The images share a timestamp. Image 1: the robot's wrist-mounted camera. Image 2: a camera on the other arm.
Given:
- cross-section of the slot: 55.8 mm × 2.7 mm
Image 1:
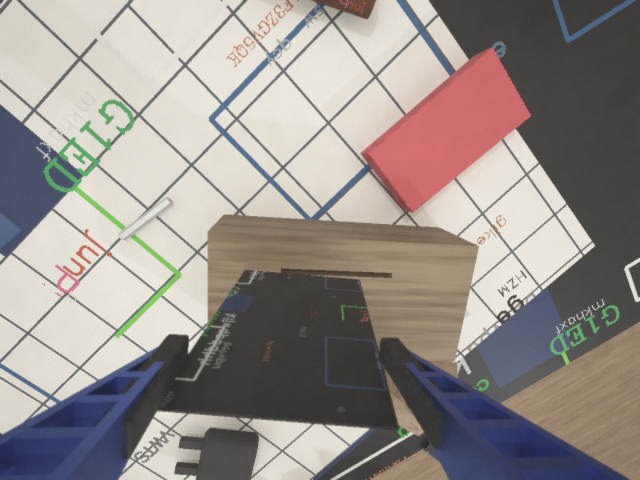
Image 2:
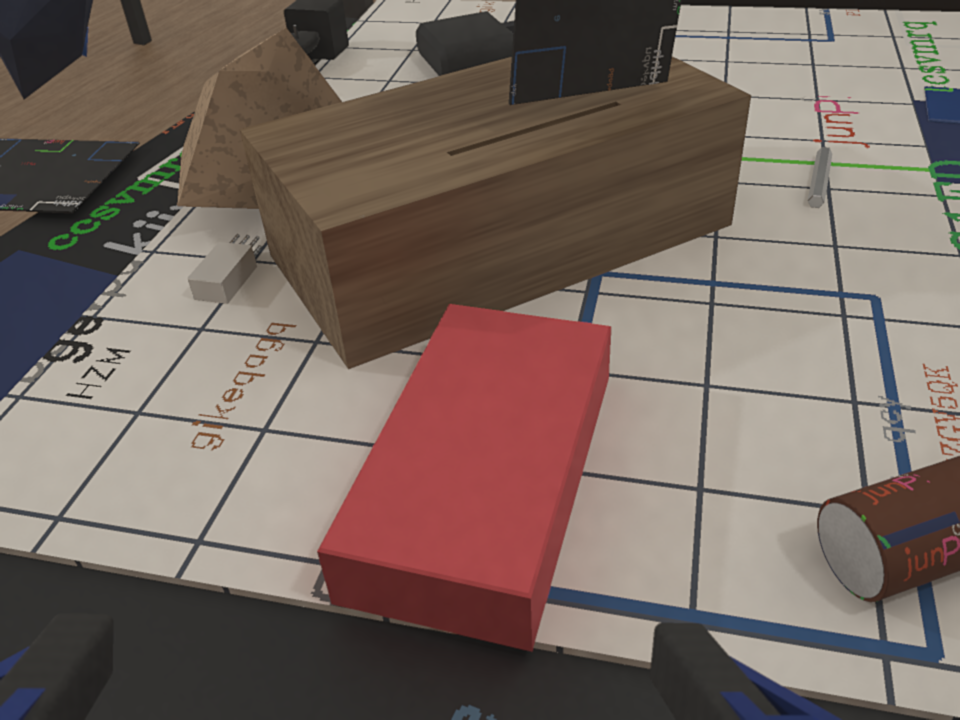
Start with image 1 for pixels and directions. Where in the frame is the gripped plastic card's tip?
(302, 275)

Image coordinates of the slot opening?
(337, 273)

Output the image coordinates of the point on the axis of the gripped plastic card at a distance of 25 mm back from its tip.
(298, 298)

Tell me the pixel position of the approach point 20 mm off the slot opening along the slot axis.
(345, 289)

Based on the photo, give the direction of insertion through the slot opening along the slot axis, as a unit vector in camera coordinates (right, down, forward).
[-0.11, -0.26, 0.96]

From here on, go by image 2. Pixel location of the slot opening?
(536, 127)

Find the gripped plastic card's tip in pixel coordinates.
(591, 92)

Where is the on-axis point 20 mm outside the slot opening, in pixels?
(536, 57)

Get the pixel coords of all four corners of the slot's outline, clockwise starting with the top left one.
(446, 152), (616, 101), (621, 104), (451, 156)

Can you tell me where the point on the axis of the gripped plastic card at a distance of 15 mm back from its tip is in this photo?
(598, 38)

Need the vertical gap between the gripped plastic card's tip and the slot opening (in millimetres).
6

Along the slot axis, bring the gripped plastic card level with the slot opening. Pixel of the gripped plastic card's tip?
(590, 112)

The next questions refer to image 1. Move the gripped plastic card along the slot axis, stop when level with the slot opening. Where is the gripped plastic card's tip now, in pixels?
(301, 271)

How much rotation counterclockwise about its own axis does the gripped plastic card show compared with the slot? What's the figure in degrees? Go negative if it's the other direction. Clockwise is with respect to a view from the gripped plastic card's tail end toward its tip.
0

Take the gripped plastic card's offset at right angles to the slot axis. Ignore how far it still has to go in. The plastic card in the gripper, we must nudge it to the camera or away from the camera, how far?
Away from the camera, 7 mm.

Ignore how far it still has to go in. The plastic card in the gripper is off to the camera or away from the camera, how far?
To the camera, 7 mm.

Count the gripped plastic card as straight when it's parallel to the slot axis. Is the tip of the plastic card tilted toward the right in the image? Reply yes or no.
yes

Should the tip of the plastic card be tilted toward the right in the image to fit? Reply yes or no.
no

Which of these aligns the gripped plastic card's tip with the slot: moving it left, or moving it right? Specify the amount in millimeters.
16 mm right

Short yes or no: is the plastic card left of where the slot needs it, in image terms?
Yes

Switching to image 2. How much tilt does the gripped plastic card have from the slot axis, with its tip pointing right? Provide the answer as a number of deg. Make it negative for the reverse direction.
-5

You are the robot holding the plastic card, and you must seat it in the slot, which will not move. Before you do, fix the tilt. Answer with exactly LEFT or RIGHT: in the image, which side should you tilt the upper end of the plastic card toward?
LEFT

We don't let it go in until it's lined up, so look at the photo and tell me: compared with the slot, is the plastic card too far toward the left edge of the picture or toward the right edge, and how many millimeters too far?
Toward the right edge, 15 mm
